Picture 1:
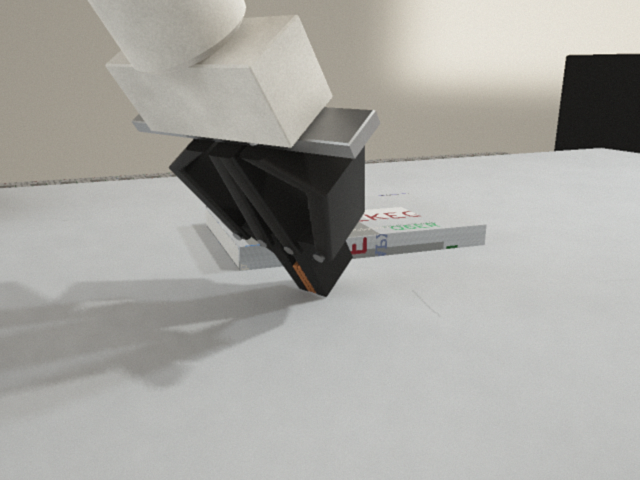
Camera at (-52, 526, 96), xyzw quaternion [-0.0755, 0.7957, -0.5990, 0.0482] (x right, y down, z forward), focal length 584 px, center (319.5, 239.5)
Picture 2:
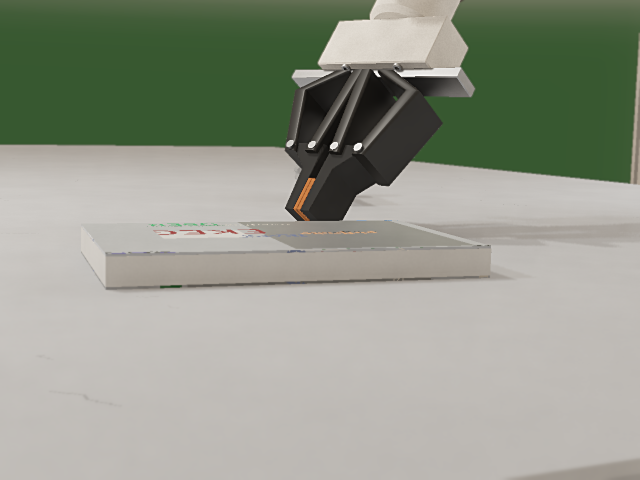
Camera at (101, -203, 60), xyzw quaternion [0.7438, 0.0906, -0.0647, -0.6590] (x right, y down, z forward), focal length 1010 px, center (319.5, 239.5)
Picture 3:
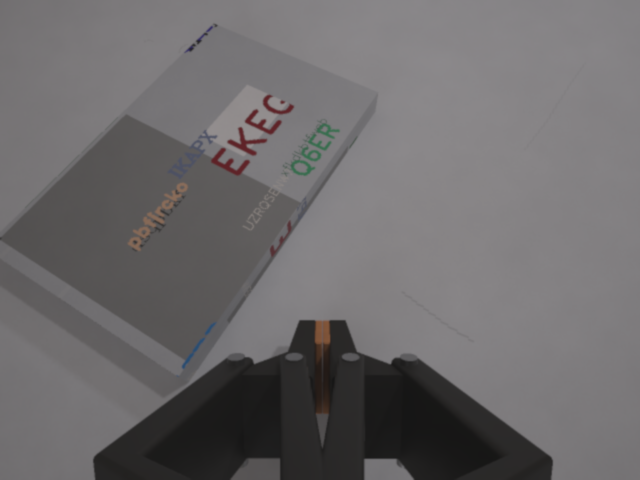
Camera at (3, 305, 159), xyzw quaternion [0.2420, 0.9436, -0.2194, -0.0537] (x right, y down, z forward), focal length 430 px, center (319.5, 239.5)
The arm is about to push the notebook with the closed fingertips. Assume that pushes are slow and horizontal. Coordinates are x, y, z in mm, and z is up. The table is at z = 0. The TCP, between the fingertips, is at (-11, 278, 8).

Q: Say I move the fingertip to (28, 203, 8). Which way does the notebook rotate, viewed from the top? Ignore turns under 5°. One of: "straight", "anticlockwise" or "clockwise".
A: clockwise
